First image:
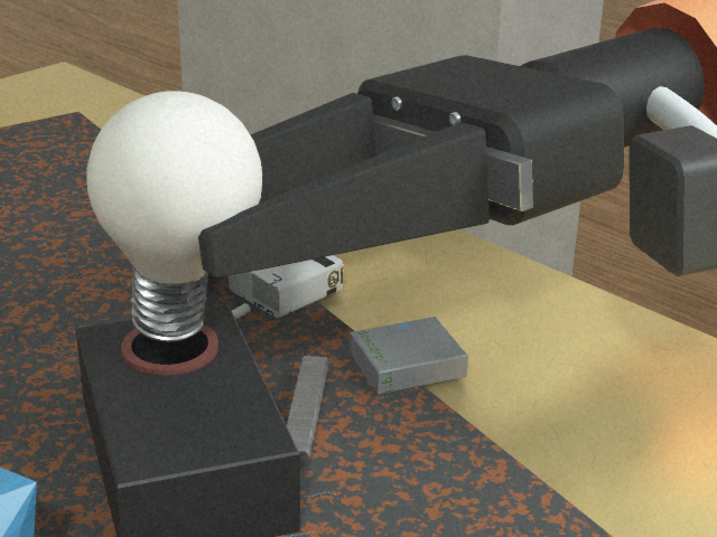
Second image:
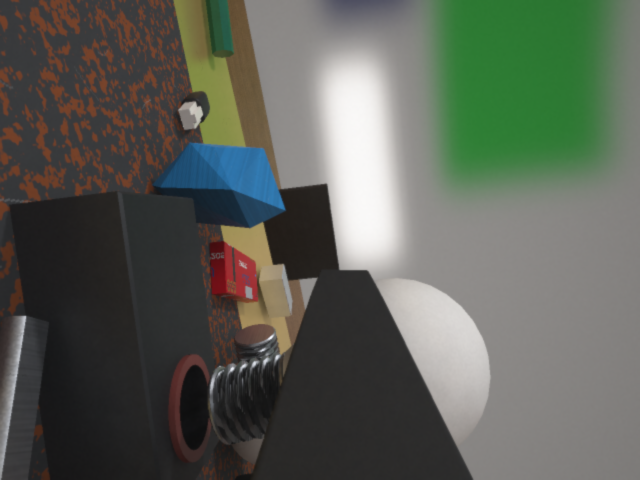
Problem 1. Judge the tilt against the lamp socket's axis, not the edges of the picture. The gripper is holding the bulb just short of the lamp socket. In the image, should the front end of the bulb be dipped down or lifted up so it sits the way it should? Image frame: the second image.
up

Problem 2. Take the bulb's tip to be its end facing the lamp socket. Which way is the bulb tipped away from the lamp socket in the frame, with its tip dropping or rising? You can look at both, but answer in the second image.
dropping

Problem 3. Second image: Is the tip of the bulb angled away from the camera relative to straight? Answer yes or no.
yes

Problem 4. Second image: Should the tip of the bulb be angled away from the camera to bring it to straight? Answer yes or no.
no
